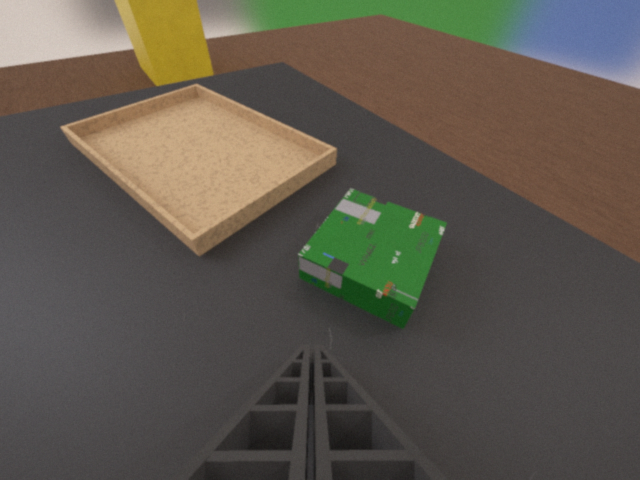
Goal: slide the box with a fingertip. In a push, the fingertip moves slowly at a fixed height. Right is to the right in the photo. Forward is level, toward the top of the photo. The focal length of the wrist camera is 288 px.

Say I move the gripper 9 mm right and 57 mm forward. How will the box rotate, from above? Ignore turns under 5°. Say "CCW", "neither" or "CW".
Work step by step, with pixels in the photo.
The push goes from (311, 362) to (327, 267).
In the photo, it goes mostly up.
The center of mass is at (373, 250). Projected to the push's height, it's at (372, 254).
The push's line passes left of the center of mass.
Pushing up, left of the center of mass, turns it clockwise.
Answer: CW

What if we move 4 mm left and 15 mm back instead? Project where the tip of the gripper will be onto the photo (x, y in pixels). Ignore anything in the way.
(302, 397)

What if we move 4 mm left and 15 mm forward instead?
(304, 331)

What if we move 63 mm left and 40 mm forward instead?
(203, 290)

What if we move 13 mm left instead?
(284, 362)

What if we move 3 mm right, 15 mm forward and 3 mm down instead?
(317, 335)

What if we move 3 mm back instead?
(311, 368)
